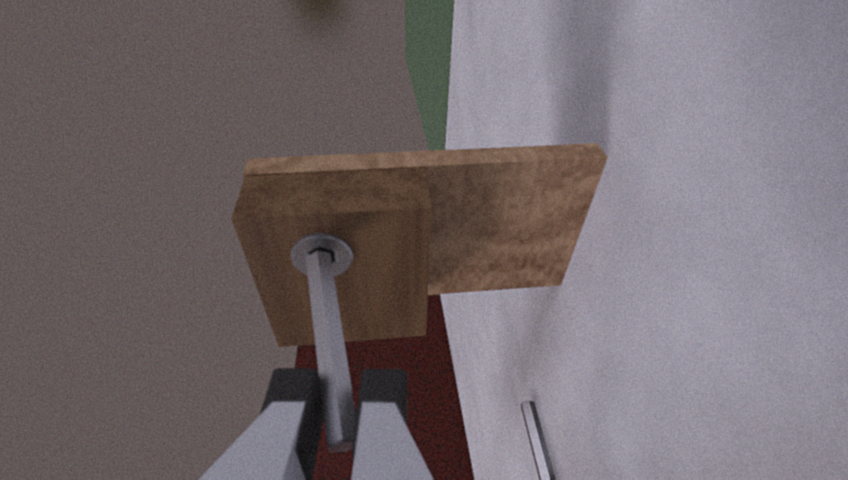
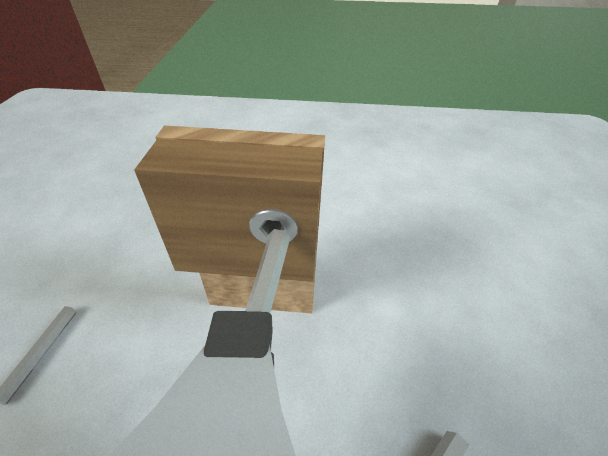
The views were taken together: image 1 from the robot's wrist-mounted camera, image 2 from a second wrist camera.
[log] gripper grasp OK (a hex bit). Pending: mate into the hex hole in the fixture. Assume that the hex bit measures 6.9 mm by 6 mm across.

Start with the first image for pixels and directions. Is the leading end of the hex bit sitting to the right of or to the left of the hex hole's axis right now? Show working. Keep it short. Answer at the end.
Leading end at (318, 258), hex hole at (322, 258)
Gap along the axis ≈ 2.3 mm
Pushed straight in, it lands at (319, 251)
Its miss has a component of 3.4 px to the left
Scale that way ≈ 3.96 px/mm
Offset = 3.4 / 3.96 = 0.9 mm
=> Left
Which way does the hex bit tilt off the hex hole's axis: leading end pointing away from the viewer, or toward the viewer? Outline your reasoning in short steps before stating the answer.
If it were straight, the hex bit would be seen about 46° from end-on
It's seen about 51° from end-on
Its tail end leans 51 - 46 = 5° away from the viewer, so its leading end points toward the viewer
=> Toward
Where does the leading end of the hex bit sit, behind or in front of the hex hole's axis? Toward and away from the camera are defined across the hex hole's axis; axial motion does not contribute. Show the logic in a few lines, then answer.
The first image: leading end at (318, 258), hex hole at (322, 258)
The second image: leading end at (280, 234), hex hole at (273, 229)
Let g be the gap along the axis, d the offset away from the first image's camera, and s the offset to the right in the first image
s ≈ -0.9 mm
In the first image it looks -0.1 mm out along the axis: 0.71 g + 0.7 d = -0.1
In the second image it looks 2.5 mm across the axis (right is positive): -1.0 d - 0.01 s = 2.5
Solving: g = 2.3 mm, d = -2.5 mm
=> In front
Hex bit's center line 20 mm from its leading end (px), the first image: (328, 326)
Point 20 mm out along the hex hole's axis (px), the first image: (316, 321)
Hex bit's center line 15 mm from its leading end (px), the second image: (268, 275)
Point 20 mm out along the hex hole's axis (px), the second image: (262, 279)
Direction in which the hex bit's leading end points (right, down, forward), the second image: [0.19, -0.79, 0.59]
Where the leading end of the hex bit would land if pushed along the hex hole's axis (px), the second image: (281, 229)
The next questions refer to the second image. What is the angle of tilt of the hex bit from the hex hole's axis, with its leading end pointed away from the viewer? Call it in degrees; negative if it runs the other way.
-10
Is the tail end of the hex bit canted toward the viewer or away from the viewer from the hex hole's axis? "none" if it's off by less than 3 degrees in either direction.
Away
